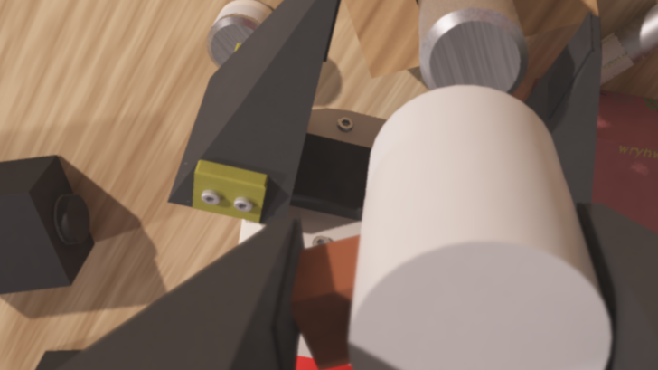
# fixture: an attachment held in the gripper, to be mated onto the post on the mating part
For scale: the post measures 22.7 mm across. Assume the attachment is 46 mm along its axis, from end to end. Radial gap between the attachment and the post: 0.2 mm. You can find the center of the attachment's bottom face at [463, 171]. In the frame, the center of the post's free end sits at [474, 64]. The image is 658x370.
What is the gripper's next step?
Shift the attachment 4.8 mm right and 4.9 mm towards the camera. Then guide it straight on.

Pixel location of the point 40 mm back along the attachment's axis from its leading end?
[477, 320]

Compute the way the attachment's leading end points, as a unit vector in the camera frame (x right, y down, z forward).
[-0.03, -0.50, 0.86]

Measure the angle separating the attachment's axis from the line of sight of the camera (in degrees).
29 degrees

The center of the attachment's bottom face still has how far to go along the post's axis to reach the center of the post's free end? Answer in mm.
34.3 mm

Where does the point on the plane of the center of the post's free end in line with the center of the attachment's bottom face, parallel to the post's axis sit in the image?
[454, 88]

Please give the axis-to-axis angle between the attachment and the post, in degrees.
1 degree
